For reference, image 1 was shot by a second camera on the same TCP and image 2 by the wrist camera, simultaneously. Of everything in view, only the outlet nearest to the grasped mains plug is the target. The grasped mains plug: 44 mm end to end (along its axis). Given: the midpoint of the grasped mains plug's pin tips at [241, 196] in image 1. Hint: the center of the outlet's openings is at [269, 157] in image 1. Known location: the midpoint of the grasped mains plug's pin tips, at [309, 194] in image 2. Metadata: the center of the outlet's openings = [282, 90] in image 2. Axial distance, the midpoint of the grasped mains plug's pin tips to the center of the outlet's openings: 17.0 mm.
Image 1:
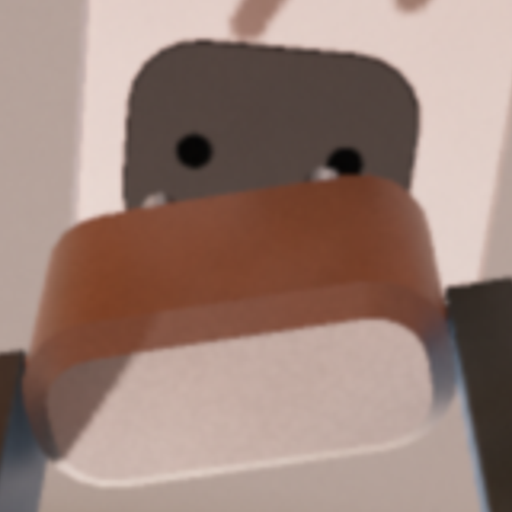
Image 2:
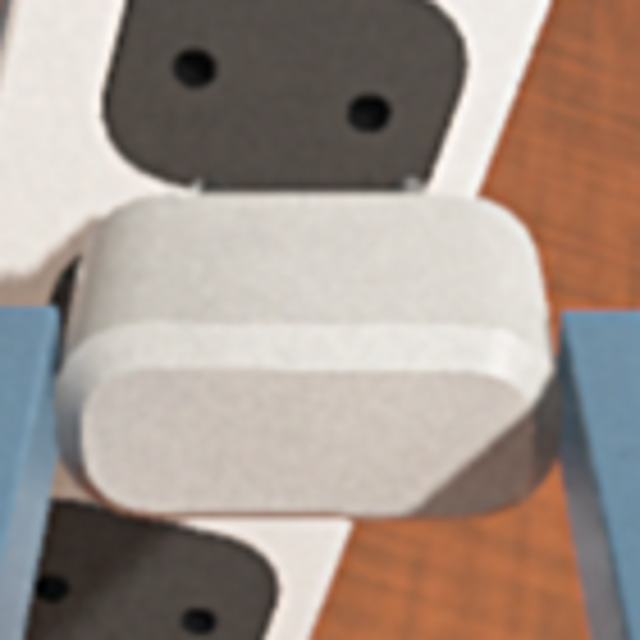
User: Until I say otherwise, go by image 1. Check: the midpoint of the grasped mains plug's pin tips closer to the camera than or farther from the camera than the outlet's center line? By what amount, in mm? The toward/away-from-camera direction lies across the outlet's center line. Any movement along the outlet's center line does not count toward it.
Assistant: 2.2 mm closer

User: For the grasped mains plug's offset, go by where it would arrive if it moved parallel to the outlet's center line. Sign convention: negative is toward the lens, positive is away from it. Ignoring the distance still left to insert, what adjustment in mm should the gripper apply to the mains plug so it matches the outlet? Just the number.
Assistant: 2.2

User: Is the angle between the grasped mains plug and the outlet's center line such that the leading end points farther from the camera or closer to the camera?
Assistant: Closer

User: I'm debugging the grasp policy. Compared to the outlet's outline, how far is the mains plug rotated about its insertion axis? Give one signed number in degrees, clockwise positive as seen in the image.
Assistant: -15.4°

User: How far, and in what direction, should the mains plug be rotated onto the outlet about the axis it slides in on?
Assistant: 15.4 degrees clockwise

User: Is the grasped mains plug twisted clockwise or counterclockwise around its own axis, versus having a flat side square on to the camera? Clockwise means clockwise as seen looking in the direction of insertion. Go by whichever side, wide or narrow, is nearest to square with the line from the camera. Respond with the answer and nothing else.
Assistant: Counterclockwise
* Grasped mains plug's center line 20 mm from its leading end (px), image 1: [240, 280]
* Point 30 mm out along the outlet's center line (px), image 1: [273, 261]
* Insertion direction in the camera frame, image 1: [0.01, -0.48, 0.88]
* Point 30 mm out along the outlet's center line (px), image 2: [273, 237]
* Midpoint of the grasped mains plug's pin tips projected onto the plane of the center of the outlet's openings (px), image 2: [312, 114]
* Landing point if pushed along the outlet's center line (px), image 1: [241, 141]

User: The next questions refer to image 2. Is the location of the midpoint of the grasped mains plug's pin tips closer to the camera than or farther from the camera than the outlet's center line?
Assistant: Farther

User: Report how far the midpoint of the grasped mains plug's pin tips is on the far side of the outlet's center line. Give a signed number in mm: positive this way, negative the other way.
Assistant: 2.6

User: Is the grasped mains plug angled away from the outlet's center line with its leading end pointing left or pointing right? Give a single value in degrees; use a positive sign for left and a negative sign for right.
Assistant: 0.6
